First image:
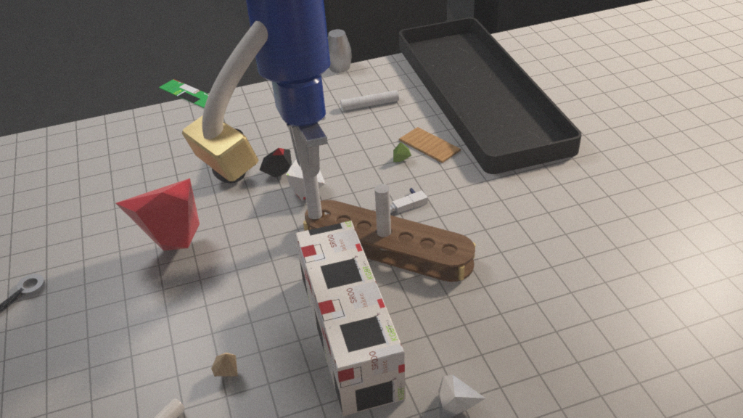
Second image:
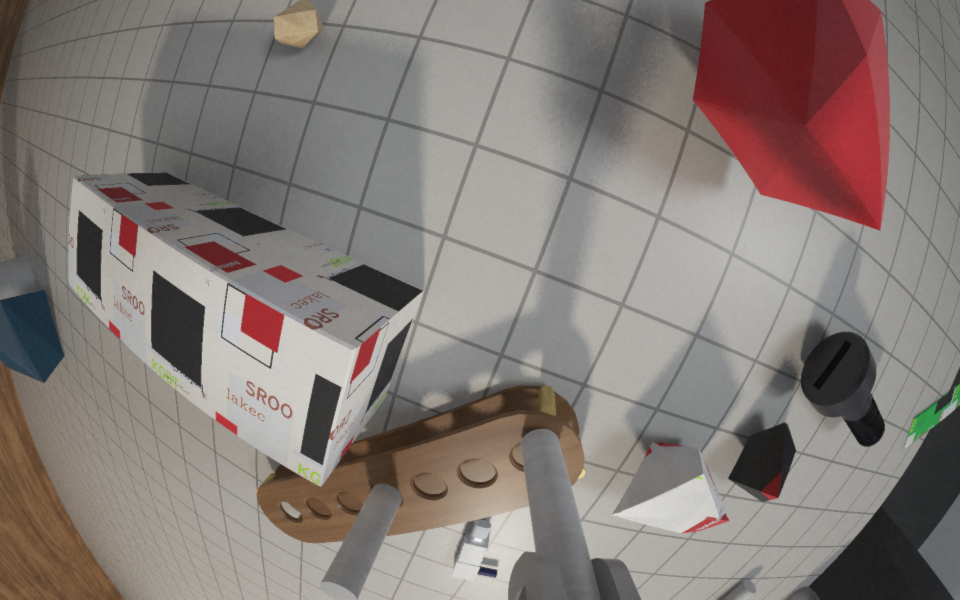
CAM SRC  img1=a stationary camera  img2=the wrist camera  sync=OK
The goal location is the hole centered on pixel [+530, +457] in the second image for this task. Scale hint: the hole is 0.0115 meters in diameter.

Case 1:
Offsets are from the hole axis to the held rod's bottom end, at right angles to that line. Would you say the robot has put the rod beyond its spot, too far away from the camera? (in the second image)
No

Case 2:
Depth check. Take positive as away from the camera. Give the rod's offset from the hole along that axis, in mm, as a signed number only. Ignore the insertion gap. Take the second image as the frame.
-5.9

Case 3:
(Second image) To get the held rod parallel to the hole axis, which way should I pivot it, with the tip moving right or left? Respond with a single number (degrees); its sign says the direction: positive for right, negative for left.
7.1

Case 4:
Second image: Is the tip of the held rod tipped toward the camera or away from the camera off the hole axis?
toward

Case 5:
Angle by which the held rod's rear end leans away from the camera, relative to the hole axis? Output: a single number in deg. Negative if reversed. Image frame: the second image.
4.0

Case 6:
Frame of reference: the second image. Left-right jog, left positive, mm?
2.6 mm

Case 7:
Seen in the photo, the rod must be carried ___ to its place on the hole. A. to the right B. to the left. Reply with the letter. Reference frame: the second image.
B
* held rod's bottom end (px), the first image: (315, 215)
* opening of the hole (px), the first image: (323, 214)
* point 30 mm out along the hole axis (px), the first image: (319, 186)
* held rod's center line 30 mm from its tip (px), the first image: (310, 183)
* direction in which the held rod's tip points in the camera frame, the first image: [0.08, 0.84, 0.54]
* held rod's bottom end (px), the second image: (539, 443)
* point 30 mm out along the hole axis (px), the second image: (528, 530)
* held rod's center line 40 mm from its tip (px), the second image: (562, 557)
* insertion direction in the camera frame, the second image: [0.13, -0.23, 0.96]
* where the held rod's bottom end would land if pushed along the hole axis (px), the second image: (539, 441)
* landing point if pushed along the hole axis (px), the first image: (315, 216)

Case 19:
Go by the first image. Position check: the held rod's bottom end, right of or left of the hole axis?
left
